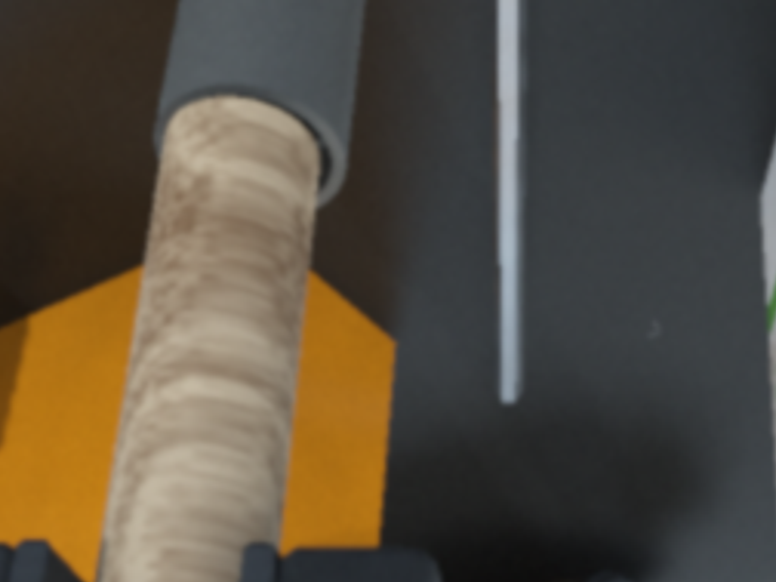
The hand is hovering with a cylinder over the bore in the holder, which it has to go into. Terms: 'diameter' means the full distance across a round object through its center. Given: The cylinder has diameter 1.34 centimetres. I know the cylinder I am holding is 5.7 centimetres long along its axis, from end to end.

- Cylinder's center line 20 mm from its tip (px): (218, 344)
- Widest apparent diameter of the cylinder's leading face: 156 px
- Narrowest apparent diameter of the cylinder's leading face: 99 px
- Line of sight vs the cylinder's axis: 51°
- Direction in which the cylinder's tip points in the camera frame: [0.02, -0.92, 0.39]
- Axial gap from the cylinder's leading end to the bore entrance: 1.7 mm
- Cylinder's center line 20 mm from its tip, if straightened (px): (214, 339)
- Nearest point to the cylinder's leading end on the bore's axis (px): (248, 170)
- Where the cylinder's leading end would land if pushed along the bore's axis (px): (245, 136)
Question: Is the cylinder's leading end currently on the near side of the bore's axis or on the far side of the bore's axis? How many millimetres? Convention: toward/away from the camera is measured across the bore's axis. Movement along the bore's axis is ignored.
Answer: 2.3 mm to the near side
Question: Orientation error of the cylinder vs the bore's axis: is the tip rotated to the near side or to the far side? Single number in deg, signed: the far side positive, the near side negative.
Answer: -2
